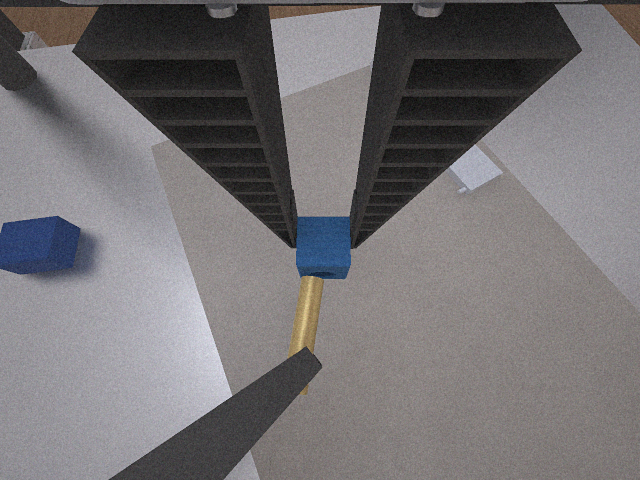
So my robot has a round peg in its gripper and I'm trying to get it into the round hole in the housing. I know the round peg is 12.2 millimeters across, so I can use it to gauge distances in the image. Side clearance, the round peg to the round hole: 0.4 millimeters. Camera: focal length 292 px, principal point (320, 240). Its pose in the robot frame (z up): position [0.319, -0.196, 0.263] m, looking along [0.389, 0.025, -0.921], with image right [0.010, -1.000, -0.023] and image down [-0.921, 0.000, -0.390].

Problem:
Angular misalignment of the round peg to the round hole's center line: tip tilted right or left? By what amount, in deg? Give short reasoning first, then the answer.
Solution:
Tip at (312, 279)
30 mm back along its center line: (303, 337)
If it were straight, that would be at (311, 338)
The difference has a component of 8.5 px left
At about 2.0 px/mm, that's 8.5 / 2.0 = 4.2 mm
Its tail end leans asin(4.2 / 30) = 8° that way, so its tip points right
So: right, 8°

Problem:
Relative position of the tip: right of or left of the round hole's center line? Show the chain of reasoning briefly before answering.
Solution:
Tip at (312, 279), round hole at (322, 275)
Gap along the axis ≈ 2.5 mm
Pushed straight in, it lands at (312, 274)
Its miss has a component of 9.7 px left
Scale that way ≈ 1.85 px/mm
Offset = 9.7 / 1.85 = 5.2 mm
So: left

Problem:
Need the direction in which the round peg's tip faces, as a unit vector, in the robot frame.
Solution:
[0.99, -0.14, 0.02]

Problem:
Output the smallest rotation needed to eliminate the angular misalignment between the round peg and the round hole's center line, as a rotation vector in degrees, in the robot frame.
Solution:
[0, -2, 8]

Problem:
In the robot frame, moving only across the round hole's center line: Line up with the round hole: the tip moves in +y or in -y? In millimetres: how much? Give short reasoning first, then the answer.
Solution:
Move right ≈ 5.2 mm, along [0.00, -1.00, -0.03]
Move away from the camera ≈ 1.0 mm, along [0.05, 0.03, -1.00]
y: 5.2 × -1.0 + 1.0 × 0.03 = -5.2 mm
So: -y, 5.2 mm

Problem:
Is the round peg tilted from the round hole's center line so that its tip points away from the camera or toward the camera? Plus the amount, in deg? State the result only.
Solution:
away, 1°
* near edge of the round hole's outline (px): (322, 272)
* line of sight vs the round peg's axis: 76°
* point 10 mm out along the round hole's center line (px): (322, 293)
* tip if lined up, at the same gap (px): (322, 279)
